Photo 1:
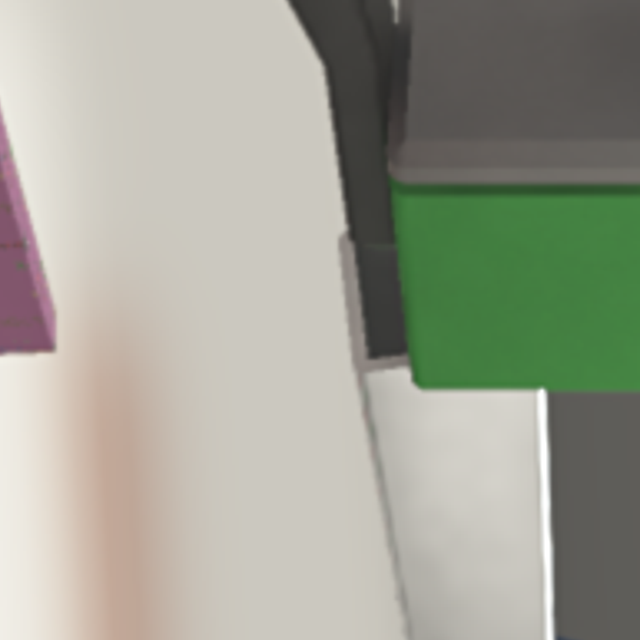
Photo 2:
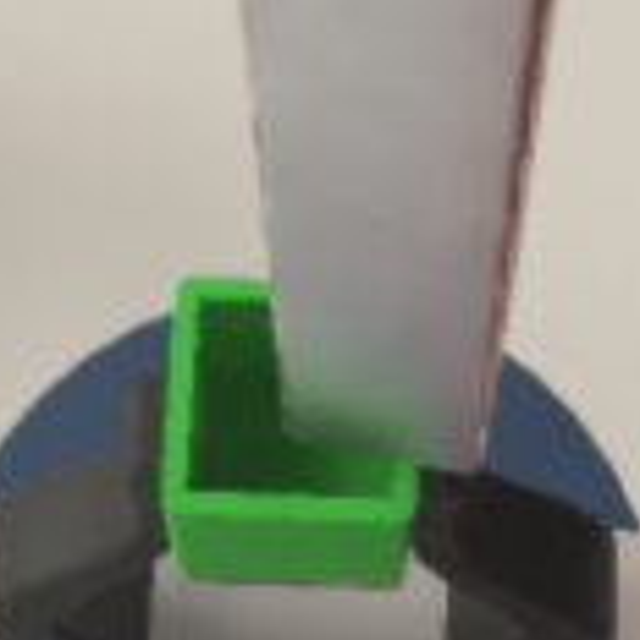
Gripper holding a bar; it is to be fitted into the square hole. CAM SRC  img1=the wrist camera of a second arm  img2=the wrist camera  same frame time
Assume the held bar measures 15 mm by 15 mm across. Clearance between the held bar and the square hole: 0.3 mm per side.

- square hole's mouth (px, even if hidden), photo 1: (537, 294)
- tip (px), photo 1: (438, 288)
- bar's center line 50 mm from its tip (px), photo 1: (472, 594)
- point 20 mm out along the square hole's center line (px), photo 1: (537, 439)
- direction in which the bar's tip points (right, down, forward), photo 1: [-0.02, -0.56, -0.83]
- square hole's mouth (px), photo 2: (293, 396)
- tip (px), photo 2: (399, 364)
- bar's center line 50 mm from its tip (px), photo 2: (407, 111)
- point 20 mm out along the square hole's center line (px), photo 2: (292, 314)
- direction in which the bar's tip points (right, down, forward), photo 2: [-0.01, 0.37, 0.93]
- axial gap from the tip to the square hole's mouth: 0.20 cm
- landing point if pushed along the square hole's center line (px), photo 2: (398, 372)
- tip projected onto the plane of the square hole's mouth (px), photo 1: (436, 271)
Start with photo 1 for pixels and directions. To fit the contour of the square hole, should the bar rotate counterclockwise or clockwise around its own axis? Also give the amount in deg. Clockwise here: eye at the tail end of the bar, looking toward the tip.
counterclockwise, 8.9 degrees
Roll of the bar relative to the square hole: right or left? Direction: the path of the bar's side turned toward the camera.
right
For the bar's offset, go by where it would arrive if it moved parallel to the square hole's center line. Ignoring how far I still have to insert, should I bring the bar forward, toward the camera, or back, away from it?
I should bring it forward.
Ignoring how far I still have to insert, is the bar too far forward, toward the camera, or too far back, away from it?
It's too far back.
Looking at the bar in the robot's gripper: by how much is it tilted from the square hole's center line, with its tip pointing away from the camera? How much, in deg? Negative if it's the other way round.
0.1
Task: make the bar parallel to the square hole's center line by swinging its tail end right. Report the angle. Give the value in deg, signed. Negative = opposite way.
-1.2
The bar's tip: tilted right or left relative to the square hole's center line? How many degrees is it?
left, 1.2 degrees
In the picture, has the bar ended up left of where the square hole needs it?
Yes
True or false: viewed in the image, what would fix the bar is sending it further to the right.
True
